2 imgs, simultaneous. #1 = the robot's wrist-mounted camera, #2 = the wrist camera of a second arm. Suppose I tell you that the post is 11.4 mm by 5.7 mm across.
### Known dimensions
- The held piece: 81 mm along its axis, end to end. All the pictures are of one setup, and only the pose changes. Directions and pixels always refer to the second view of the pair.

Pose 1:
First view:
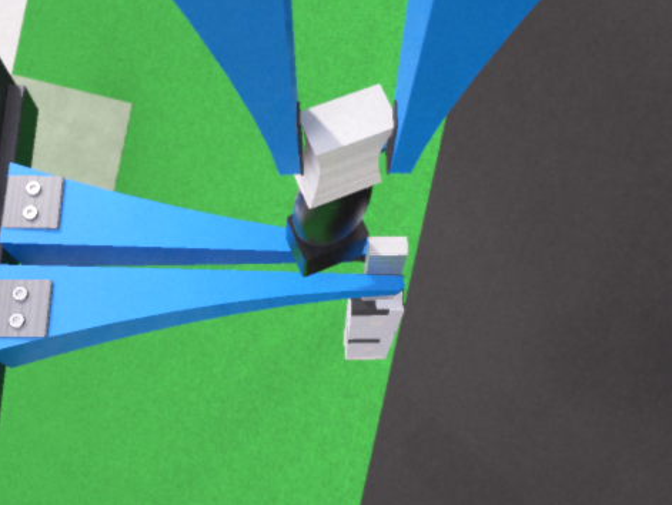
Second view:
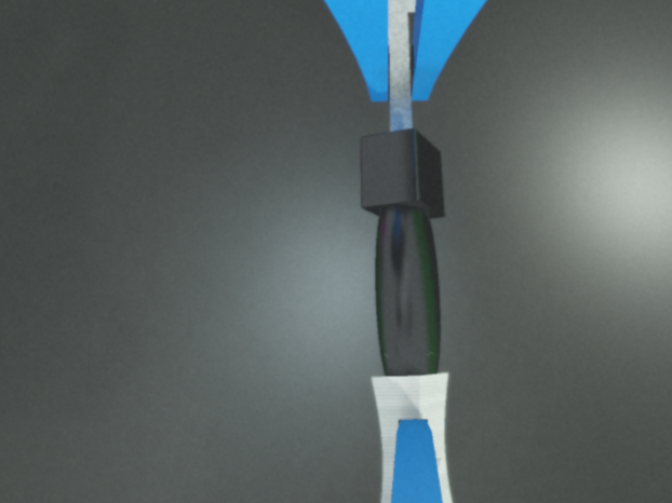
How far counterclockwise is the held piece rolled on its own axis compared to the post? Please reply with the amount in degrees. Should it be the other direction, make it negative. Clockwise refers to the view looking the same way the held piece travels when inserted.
23
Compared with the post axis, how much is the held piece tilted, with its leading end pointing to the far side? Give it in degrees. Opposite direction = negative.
-4
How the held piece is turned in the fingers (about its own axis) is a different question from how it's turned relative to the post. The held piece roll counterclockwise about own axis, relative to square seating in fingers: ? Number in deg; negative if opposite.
23
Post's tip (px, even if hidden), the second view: (401, 161)
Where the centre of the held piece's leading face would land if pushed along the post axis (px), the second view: (401, 133)

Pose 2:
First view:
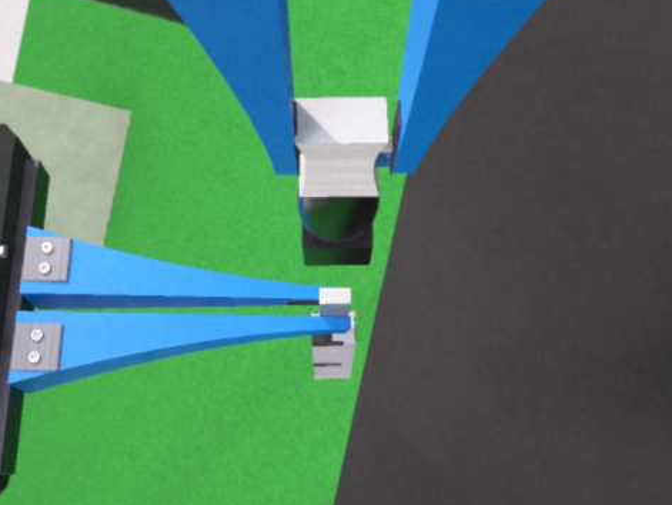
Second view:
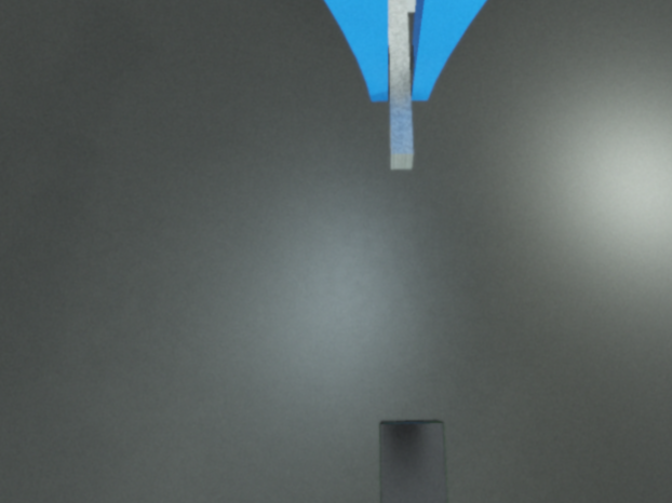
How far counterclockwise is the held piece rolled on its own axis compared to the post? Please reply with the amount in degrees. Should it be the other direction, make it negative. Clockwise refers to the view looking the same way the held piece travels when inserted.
0
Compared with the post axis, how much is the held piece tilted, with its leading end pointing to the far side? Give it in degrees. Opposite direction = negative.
0
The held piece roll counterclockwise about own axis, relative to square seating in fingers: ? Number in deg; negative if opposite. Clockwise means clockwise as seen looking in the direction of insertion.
0
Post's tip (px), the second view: (401, 161)
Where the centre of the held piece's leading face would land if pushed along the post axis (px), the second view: (401, 161)

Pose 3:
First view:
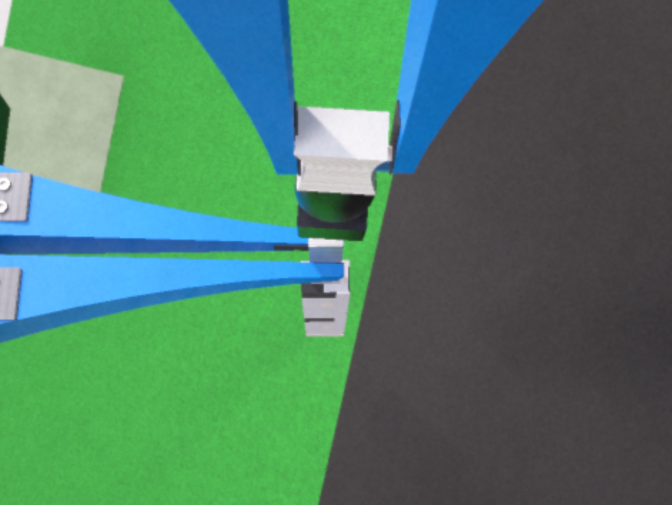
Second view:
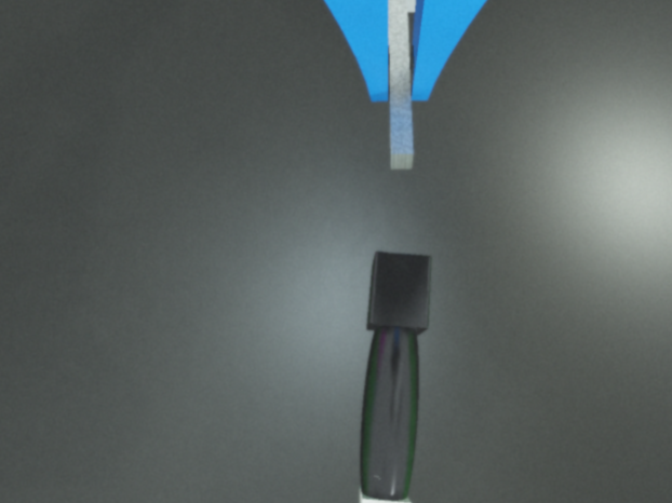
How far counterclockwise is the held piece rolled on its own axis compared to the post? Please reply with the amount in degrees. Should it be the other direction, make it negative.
-4
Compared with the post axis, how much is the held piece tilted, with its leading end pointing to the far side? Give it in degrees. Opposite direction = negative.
-1
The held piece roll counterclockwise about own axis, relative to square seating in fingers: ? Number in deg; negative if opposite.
-4
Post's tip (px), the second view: (401, 161)
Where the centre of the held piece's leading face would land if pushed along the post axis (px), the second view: (397, 163)

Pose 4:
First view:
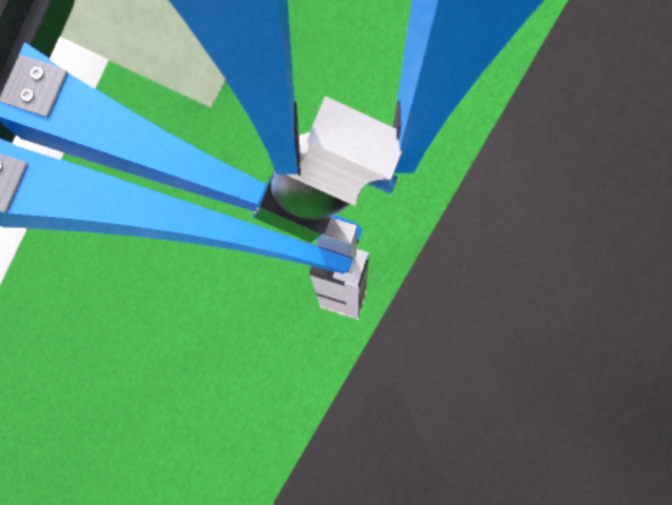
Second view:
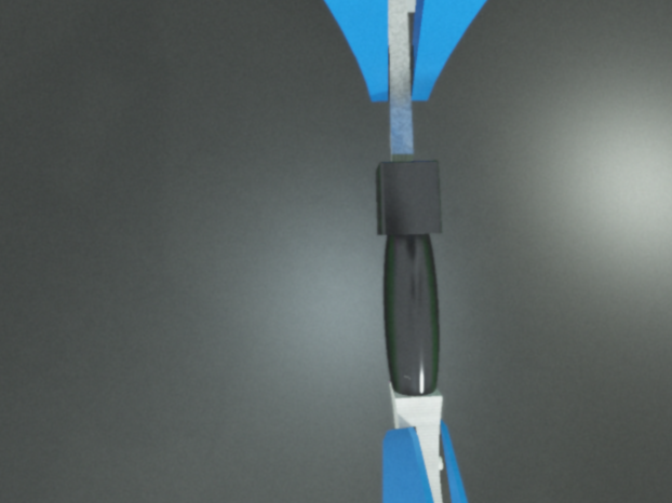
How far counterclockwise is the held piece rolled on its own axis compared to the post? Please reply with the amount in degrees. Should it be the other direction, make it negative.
-4
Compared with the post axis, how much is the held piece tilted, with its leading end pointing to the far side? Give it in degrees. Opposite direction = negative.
-15
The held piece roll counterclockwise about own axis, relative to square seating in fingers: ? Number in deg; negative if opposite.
-23
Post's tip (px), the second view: (401, 161)
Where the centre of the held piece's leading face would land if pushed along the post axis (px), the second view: (404, 141)
